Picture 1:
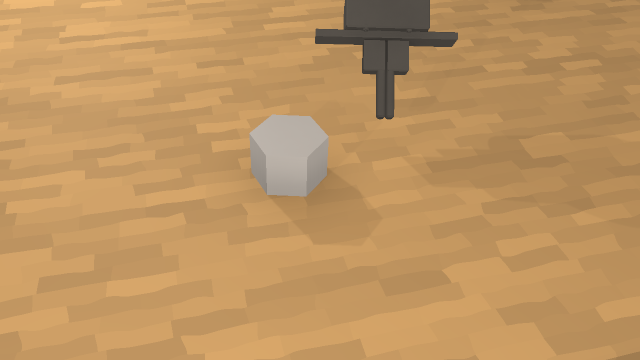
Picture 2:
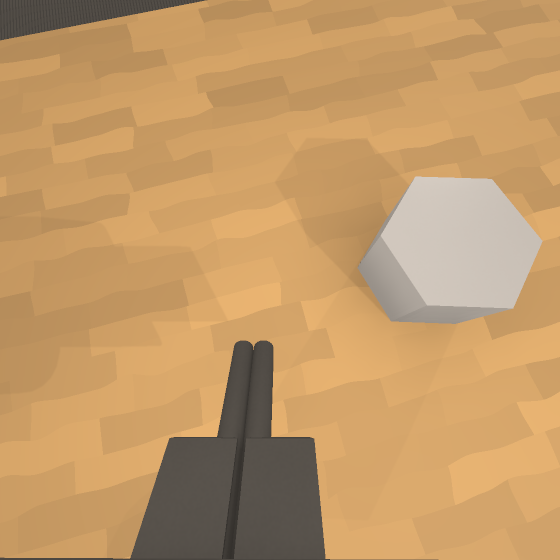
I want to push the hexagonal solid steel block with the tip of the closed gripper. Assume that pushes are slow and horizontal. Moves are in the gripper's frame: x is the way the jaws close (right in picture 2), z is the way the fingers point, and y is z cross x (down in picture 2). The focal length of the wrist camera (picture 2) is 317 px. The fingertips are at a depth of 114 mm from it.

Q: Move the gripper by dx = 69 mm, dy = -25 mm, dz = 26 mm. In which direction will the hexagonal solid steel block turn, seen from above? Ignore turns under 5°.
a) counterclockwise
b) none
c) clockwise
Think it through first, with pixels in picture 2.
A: The push goes from (254, 349) to (432, 255).
In picture 2, it goes mostly right.
The center of mass is at (437, 256). Projected to the push's height, it's at (447, 248).
The push's line passes through the center of mass.
Pushing right, through the center of mass, slides it with almost no turn.
Answer: b
